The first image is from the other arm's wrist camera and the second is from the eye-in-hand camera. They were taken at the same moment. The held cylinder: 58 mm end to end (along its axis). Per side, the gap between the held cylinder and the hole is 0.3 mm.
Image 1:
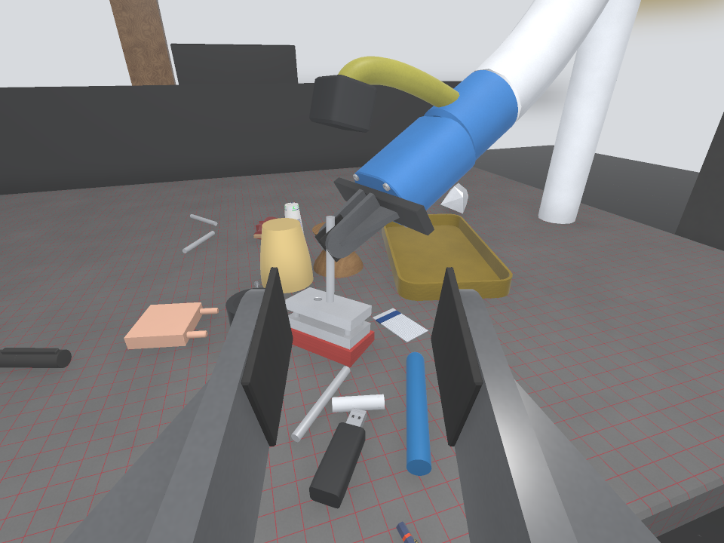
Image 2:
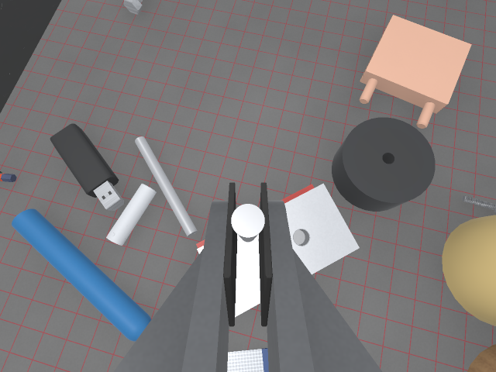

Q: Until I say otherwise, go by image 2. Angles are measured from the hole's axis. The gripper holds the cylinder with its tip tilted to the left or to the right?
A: The tip is tilted to the right.
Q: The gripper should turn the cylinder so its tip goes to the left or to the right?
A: So the tip goes to the left.
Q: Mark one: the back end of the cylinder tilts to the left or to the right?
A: left
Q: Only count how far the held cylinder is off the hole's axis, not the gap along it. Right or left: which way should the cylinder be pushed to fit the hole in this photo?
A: It should be pushed to the right.
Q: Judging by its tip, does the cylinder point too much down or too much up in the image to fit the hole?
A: down
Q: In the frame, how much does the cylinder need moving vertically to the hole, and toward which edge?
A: 1.2 mm, toward the bottom edge
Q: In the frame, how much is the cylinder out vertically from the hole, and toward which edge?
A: 1.2 mm, toward the top edge
